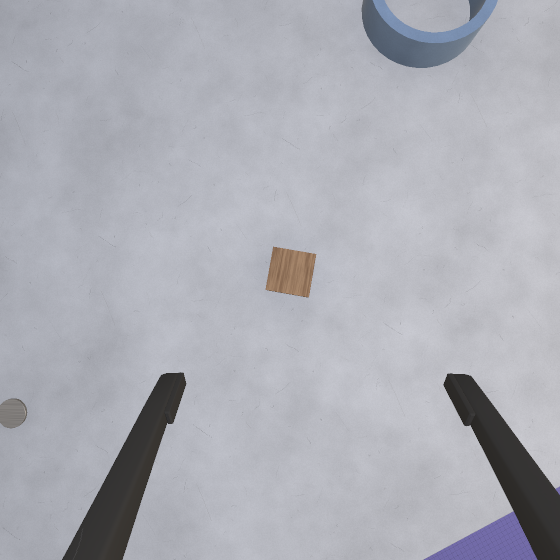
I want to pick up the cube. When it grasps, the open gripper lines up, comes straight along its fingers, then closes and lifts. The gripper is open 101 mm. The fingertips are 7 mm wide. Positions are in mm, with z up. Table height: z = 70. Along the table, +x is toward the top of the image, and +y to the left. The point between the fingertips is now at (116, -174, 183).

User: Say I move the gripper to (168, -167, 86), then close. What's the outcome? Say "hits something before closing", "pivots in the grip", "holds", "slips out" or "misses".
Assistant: holds

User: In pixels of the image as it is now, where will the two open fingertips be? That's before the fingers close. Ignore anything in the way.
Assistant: (221, 268) and (364, 267)

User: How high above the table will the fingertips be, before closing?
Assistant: 16 mm

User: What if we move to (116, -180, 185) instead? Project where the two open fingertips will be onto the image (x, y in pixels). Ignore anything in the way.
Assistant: (198, 378) and (462, 380)

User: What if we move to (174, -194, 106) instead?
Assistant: (255, 255) and (414, 255)

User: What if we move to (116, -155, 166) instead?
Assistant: (156, 367) and (382, 368)

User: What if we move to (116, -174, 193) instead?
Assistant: (176, 384) and (458, 385)

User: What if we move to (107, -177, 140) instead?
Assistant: (216, 374) and (409, 375)

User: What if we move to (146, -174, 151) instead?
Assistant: (206, 299) and (411, 299)

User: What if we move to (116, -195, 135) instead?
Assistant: (252, 355) and (441, 355)

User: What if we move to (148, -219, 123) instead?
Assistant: (295, 296) and (470, 295)
